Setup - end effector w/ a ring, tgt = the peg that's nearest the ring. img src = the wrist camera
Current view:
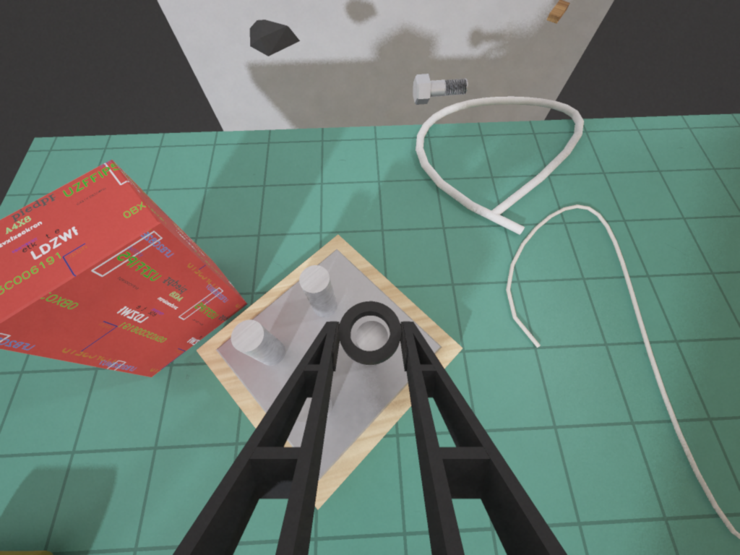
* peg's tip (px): (371, 336)
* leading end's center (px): (370, 334)
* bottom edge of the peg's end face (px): (371, 352)
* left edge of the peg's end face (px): (355, 336)
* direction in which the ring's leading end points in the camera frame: [0.04, 0.43, 0.90]
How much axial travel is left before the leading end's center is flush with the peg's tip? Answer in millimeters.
Unclear when looking along the axis: probably 0 to 9 mm. A side view would settle it.
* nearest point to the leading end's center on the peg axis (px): (371, 333)
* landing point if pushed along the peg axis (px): (370, 336)
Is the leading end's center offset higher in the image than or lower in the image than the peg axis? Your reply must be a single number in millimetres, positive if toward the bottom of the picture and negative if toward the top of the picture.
0.2
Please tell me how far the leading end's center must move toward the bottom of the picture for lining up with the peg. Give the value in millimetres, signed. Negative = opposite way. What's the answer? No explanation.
-0.2
